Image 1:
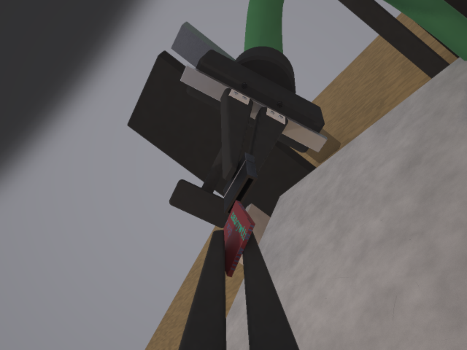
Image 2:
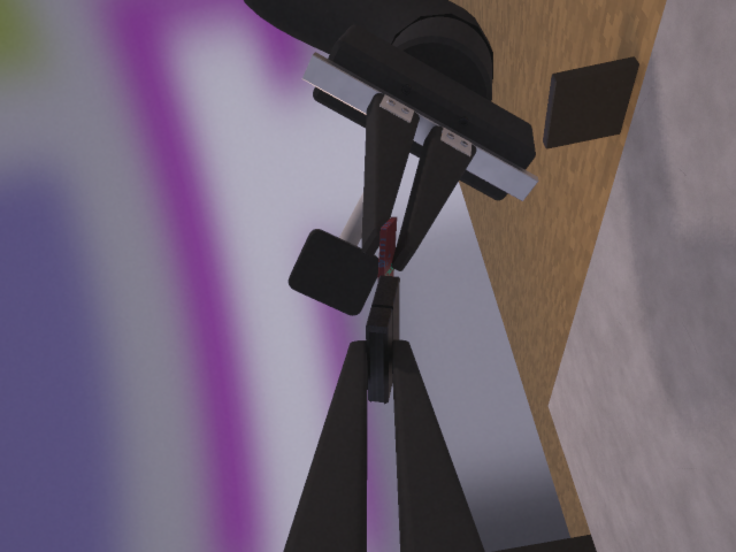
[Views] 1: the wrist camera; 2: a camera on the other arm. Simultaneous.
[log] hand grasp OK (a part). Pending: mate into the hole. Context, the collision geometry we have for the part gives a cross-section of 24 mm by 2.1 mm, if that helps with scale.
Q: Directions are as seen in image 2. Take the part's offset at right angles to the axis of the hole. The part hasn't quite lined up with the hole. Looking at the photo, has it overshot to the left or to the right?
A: It has overshot to the left.
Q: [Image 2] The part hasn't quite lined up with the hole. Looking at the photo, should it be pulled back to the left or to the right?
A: It should be pulled back to the right.
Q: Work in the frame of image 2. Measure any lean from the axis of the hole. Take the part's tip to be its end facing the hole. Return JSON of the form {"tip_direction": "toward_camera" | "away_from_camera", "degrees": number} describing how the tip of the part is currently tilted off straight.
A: {"tip_direction": "toward_camera", "degrees": 22}
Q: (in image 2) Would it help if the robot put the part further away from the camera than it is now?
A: Yes
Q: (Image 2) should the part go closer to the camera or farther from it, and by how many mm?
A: farther from the camera, 2.8 mm
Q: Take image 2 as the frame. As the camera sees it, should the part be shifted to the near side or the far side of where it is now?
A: the far side
